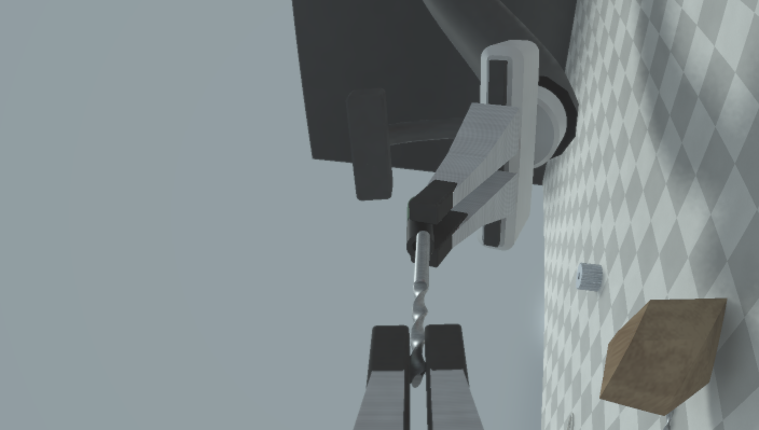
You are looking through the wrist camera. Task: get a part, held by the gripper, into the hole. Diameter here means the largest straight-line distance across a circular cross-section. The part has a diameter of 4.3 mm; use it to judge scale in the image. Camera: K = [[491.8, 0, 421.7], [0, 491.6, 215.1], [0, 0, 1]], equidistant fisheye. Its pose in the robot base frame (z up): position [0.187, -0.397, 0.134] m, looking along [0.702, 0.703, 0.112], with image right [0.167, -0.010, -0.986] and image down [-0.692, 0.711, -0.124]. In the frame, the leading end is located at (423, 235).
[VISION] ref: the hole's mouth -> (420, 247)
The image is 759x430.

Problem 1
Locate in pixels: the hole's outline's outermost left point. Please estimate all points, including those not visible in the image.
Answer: (412, 247)
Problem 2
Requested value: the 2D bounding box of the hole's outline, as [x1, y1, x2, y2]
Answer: [412, 240, 428, 254]
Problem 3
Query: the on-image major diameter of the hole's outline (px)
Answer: 15
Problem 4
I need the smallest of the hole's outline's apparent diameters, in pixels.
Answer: 13
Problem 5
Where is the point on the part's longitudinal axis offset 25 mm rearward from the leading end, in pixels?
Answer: (421, 274)
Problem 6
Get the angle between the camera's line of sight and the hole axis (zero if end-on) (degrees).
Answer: 28.9
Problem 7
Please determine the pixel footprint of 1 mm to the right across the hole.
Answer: 2.7
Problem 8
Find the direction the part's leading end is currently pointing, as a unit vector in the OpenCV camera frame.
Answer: [0.02, -0.42, 0.91]
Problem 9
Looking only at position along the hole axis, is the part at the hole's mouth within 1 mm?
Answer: no
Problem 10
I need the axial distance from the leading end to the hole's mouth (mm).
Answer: 11.4
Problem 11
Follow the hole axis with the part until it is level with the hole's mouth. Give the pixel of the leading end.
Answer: (422, 221)
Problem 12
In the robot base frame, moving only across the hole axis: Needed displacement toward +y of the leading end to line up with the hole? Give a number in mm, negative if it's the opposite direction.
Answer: 10.1
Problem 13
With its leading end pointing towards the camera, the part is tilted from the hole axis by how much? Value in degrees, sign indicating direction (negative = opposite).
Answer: -0.7
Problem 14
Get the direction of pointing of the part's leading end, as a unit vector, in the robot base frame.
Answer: [0.93, 0.34, 0.13]
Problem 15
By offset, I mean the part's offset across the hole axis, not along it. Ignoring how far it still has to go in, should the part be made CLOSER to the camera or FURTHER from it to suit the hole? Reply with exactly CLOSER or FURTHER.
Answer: FURTHER
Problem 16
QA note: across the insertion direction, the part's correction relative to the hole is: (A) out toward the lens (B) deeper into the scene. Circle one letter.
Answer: B
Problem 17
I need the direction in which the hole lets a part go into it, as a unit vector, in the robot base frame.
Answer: [0.93, 0.33, 0.17]
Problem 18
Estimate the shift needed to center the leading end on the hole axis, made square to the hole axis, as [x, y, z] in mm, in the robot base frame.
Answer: [-3.6, 10.1, 0.1]
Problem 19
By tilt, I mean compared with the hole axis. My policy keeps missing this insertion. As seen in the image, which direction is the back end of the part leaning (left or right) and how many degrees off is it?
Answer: Left, 2.2 degrees
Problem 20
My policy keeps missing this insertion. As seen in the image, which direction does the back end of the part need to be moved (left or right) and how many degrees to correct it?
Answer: Right, 2.2 degrees
